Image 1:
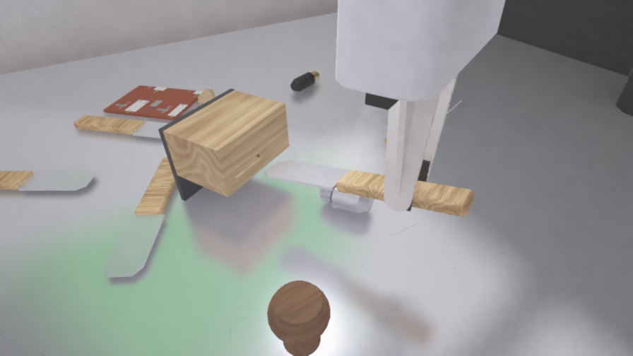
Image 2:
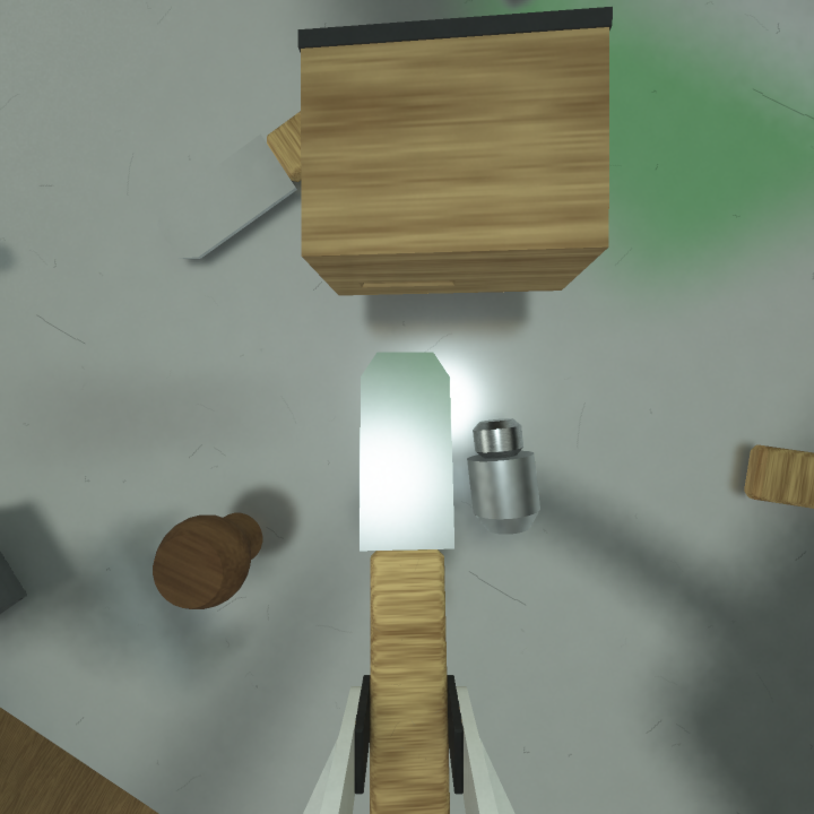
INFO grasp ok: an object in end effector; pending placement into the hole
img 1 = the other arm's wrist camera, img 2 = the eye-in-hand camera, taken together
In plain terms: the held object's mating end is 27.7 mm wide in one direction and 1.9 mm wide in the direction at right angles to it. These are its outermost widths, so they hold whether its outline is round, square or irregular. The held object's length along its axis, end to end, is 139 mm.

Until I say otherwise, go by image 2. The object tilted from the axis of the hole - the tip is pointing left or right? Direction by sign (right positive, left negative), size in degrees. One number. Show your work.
Tip at [405, 352]
50 mm back along its center line: [406, 516]
If it were straight, that would be at [405, 511]
The difference has a component of 1.2 px right
At about 3.27 px/mm, that's 1.2 / 3.27 = 0.4 mm
Its back end leans asin(0.4 / 50) = 0° that way
So: 0

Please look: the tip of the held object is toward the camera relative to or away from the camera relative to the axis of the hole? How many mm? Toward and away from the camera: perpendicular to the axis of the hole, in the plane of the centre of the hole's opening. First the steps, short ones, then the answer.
Image 2: tip at [405, 352], hole at [407, 284]
Image 1: tip at [271, 166], hole at [248, 165]
Let g be the gap along the axis, d the offset away from image 2's camera, and s the offset to the right in image 2
s ≈ -0.7 mm
In image 2 it looks 20.7 mm out along the axis: 0.96 g + 0.27 d = 20.7
In image 1 it looks -5.1 mm across the axis (down is positive): 0.76 d - 0.65 s = -5.1
Solving: g = 23.6 mm, d = -7.3 mm
So: 7.3 mm toward

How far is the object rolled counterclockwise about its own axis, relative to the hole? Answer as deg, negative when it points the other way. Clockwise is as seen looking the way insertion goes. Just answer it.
-8

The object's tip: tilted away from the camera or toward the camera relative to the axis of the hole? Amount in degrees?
9° away

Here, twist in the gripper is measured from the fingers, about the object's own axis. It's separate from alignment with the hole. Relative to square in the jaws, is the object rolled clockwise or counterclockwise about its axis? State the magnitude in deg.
4° clockwise
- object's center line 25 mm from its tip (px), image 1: [299, 171]
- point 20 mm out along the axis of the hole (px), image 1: [268, 173]
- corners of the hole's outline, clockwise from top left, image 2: [362, 283], [452, 281], [451, 284], [364, 286]
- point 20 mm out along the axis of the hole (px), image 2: [407, 344]
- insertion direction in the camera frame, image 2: [0.00, -1.00, -0.01]
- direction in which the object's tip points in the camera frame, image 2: [-0.01, -0.99, 0.15]
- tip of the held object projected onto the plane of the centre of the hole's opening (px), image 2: [405, 277]
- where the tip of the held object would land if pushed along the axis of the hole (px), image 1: [246, 157]

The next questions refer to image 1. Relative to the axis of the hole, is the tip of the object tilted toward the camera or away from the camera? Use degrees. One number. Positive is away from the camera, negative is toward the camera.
6

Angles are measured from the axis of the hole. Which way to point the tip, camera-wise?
Toward the camera.
